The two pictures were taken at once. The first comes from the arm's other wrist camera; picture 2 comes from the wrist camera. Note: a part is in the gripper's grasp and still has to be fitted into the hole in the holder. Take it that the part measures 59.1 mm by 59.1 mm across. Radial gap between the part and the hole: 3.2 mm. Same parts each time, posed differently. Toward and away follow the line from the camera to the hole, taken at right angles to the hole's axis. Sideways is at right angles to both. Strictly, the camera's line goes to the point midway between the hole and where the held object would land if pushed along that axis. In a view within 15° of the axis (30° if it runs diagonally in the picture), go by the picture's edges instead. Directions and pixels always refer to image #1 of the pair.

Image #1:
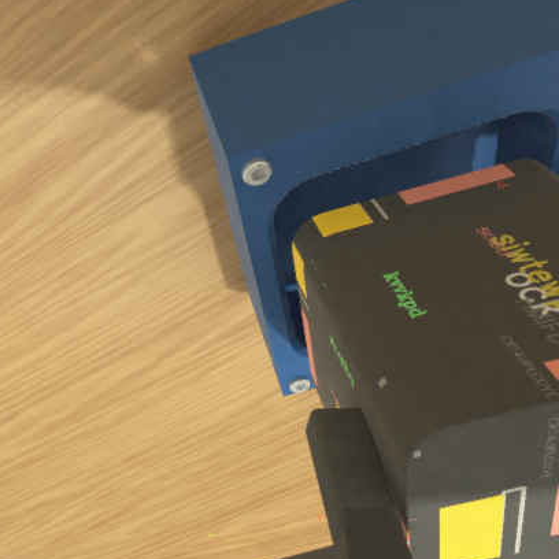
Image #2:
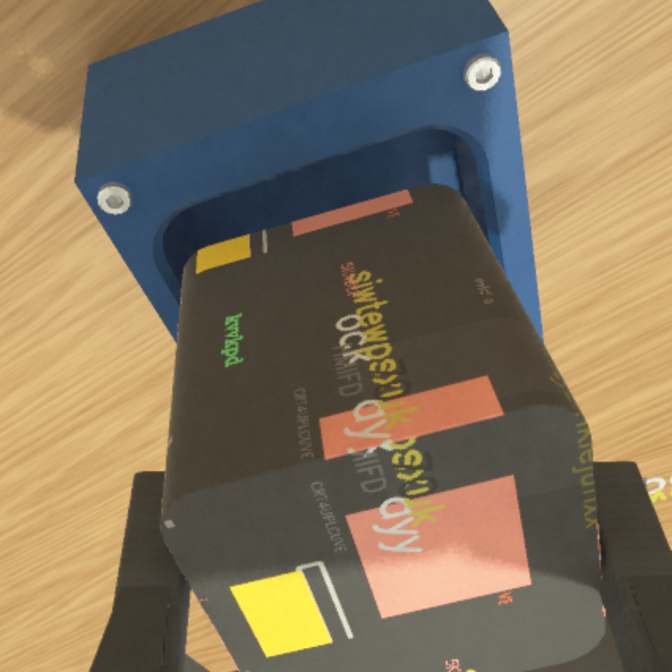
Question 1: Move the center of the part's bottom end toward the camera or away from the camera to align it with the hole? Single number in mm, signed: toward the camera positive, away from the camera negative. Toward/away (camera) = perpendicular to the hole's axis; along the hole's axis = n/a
+3.6

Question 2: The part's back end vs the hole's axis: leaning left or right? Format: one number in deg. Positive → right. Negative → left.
+4

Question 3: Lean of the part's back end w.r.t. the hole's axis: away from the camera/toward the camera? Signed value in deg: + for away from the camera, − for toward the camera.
-10

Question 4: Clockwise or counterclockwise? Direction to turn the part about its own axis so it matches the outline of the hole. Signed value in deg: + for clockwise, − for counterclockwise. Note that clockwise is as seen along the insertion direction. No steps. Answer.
-3

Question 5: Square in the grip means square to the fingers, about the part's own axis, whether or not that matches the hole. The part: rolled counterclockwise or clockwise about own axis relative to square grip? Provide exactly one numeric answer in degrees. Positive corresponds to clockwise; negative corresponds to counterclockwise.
-15
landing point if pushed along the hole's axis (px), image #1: [406, 267]

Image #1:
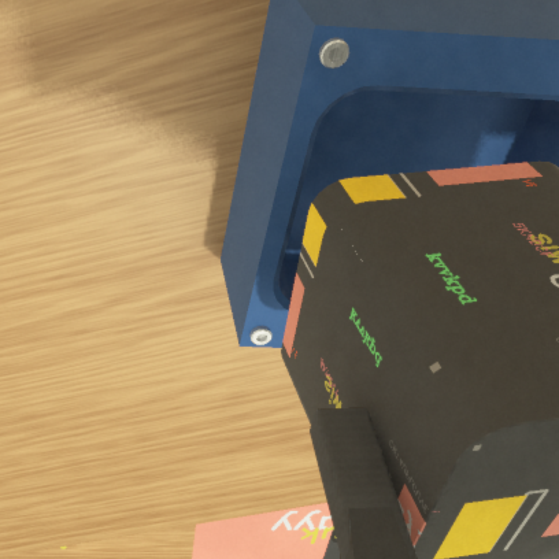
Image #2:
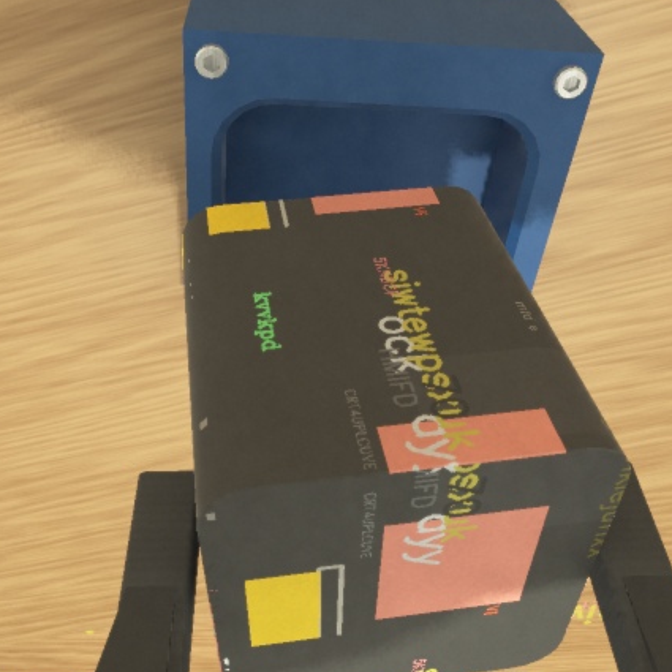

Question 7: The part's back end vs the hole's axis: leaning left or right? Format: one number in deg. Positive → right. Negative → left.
+4

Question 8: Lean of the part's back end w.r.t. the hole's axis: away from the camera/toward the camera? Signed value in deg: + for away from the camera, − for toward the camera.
+6

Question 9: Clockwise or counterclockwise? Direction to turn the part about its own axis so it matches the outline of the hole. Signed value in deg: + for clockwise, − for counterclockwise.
+5

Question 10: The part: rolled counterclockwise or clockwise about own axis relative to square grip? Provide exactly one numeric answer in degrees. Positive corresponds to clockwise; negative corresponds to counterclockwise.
0
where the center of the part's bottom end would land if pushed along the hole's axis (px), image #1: [385, 231]

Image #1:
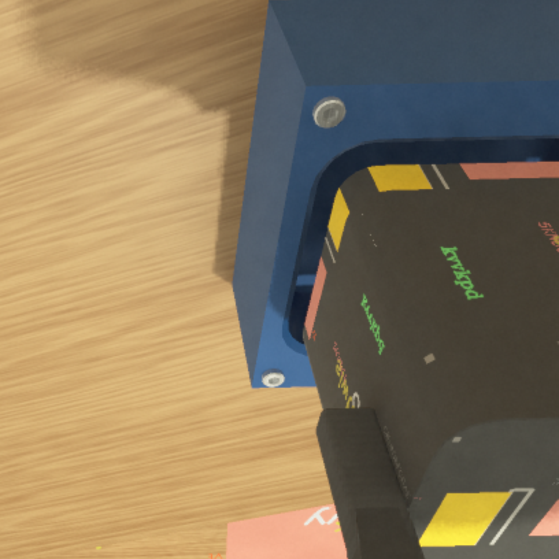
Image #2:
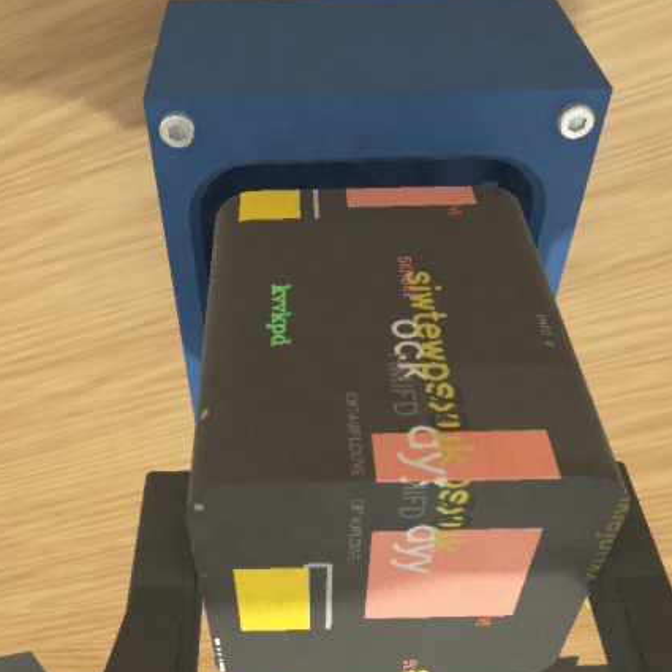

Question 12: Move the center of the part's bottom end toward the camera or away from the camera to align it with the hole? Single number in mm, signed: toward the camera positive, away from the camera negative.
0.0

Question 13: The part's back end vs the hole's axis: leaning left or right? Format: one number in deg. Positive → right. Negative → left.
0

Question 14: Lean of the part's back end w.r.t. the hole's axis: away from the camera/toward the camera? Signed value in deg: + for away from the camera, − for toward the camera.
0

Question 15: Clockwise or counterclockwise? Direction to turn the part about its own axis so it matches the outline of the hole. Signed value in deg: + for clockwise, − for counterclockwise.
0

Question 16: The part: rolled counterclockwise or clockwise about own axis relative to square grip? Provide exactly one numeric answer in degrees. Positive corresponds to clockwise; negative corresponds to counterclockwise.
0
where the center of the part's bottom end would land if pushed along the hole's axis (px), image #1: [435, 261]

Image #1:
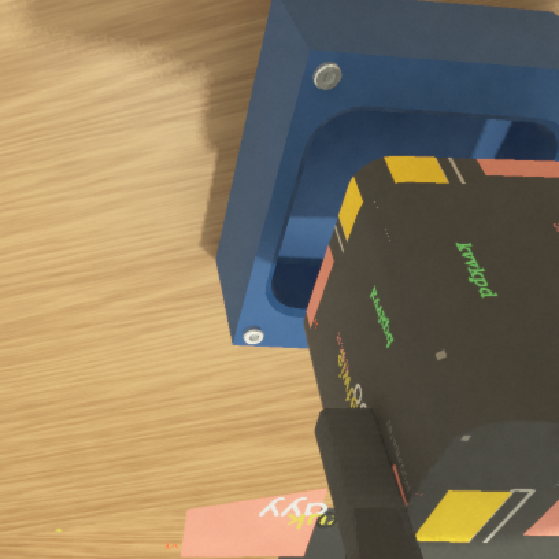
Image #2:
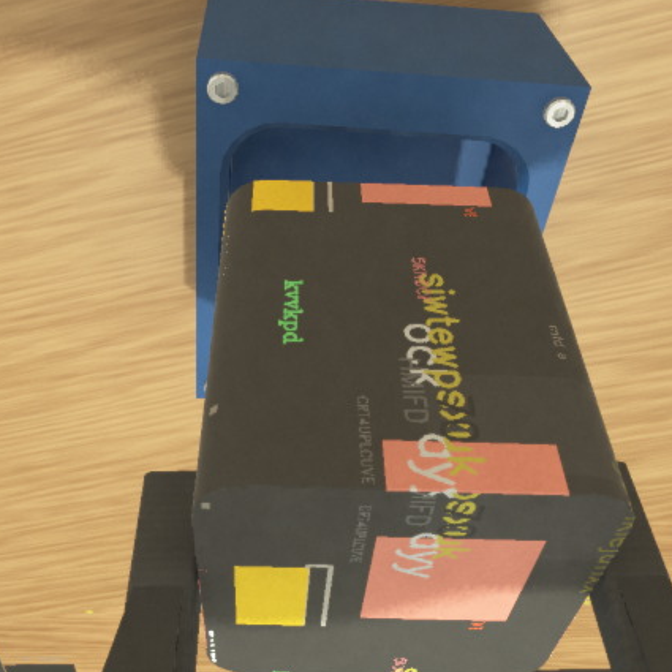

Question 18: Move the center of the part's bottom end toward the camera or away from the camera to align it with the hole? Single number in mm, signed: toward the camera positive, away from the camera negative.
-7.3

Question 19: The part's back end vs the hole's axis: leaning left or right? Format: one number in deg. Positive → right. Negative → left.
-4

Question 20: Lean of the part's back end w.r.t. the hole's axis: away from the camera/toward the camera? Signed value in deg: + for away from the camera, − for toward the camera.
+3

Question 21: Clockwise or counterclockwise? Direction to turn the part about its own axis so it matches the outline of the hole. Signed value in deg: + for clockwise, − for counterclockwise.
+3

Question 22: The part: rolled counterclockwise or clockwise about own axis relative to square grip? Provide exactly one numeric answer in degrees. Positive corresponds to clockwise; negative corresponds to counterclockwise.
+3
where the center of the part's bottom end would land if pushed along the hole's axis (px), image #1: [409, 203]
